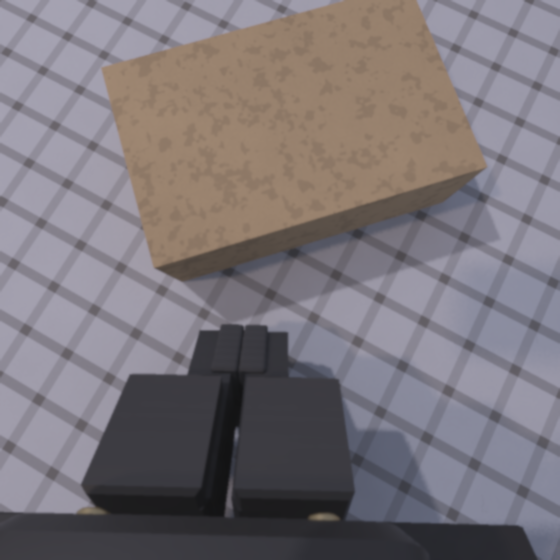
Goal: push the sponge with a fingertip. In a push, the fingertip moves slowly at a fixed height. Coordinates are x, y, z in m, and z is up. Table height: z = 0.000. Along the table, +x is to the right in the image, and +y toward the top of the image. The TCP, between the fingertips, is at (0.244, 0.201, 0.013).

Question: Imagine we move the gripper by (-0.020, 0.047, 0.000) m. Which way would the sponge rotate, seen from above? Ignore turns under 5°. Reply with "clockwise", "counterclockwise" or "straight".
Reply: clockwise
